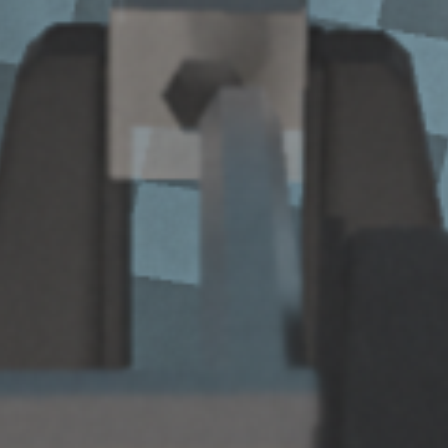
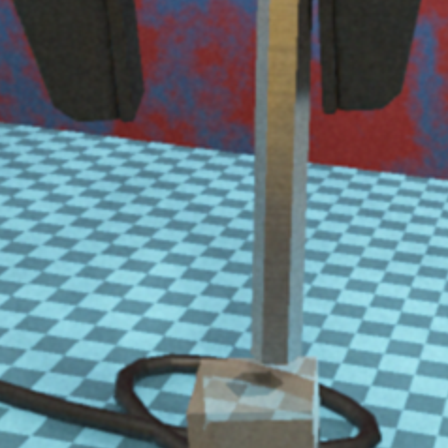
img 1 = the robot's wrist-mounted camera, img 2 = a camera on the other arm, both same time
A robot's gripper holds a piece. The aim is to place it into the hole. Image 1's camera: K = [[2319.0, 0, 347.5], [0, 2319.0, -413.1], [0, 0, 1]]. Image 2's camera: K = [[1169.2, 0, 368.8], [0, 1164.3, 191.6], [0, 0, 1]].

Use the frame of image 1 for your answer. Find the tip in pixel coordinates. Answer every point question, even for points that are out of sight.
[240, 119]

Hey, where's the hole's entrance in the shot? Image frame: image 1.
[205, 96]

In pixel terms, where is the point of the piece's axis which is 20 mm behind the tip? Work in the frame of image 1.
[246, 233]

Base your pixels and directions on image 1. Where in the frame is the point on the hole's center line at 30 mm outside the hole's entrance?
[170, 314]

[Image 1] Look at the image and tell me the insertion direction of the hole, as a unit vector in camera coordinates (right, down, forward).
[0.01, -0.19, 0.98]

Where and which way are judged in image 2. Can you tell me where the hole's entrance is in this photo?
[254, 383]

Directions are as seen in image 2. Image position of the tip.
[276, 357]

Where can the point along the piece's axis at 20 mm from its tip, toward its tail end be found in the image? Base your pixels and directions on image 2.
[280, 176]

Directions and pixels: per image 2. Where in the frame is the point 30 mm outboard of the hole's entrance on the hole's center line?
[237, 115]

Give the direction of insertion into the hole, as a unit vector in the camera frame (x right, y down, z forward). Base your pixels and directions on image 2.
[0.02, 0.94, 0.33]

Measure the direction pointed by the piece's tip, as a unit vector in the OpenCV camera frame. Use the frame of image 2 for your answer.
[-0.04, 0.97, 0.24]

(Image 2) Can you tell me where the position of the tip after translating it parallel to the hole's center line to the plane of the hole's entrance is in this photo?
[277, 384]

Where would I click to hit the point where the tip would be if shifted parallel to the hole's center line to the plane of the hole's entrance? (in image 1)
[242, 100]

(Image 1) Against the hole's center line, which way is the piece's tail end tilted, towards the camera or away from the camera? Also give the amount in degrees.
5° towards

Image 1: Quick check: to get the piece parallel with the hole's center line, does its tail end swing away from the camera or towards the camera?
Away

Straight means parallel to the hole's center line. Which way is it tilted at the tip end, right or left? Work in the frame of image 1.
left

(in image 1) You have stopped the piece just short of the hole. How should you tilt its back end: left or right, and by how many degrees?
Left, 3°

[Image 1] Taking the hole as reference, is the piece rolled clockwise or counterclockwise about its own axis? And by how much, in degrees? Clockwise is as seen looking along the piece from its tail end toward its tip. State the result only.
0°

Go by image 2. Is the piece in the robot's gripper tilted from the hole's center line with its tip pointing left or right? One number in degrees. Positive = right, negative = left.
-4

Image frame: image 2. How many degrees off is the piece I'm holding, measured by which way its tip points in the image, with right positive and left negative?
-4°

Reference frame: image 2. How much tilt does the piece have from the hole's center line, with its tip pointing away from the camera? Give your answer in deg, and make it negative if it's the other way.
-5

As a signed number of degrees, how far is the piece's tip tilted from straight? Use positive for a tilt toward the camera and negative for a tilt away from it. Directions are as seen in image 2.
+5°
